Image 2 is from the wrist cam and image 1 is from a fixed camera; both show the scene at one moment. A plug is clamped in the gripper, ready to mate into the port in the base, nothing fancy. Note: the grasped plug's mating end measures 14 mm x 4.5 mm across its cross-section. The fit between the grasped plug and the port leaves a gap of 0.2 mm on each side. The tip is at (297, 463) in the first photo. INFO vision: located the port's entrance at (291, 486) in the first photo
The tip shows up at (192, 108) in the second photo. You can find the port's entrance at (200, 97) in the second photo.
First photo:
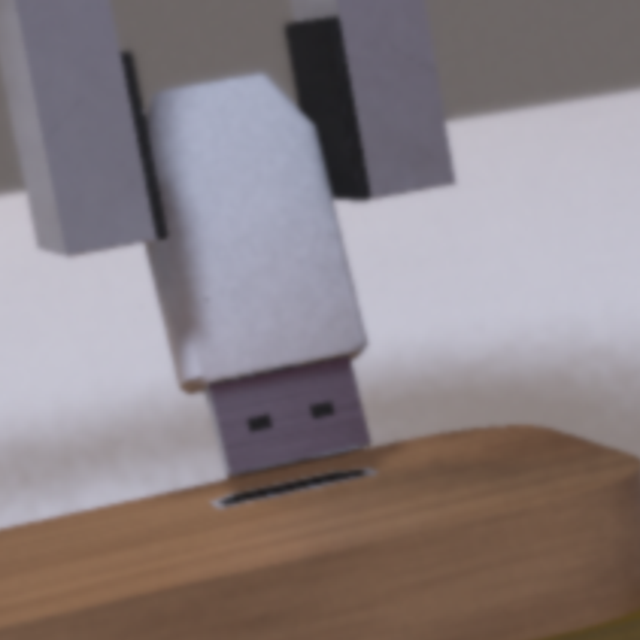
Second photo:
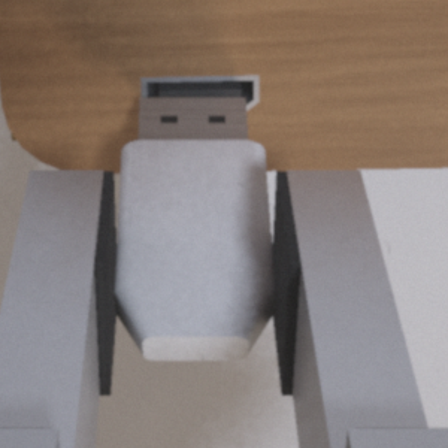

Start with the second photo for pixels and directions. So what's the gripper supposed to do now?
Swing the plug's back end 16° closer to the camera, pivoting on its tip. Shift the plug 1.1 mm right and 0.5 mm closer to the camera. Then guide it straight in.

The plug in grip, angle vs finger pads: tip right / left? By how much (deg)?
0°
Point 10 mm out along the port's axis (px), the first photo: (273, 384)
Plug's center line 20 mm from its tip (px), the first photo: (248, 261)
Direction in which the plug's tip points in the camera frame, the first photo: [0.24, 0.97, -0.04]
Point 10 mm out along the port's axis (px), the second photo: (201, 135)
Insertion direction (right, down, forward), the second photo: [0.00, -0.46, 0.89]
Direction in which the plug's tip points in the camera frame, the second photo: [0.00, -0.69, 0.73]
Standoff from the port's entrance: 2.0 mm
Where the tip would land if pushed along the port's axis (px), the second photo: (192, 101)
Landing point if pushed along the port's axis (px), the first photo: (301, 483)

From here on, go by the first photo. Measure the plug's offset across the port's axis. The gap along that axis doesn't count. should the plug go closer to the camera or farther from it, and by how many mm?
closer to the camera, 0.8 mm

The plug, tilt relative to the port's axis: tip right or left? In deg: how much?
3° right

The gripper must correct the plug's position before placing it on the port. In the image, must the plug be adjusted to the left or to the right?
To the left

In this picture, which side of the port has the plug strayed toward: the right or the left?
It has strayed toward the right.
